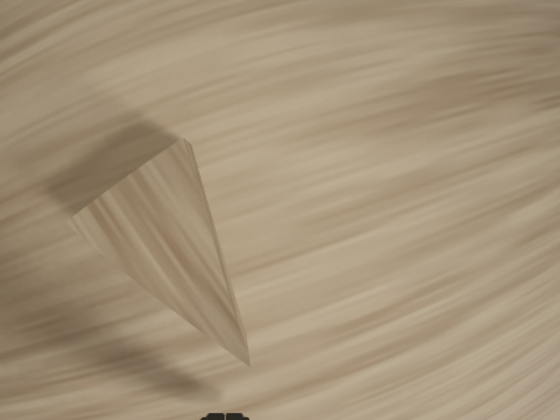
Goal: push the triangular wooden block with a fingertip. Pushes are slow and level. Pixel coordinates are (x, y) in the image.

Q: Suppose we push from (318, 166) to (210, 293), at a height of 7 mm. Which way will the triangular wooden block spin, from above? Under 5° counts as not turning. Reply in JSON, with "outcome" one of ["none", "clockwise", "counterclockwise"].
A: {"outcome": "clockwise"}
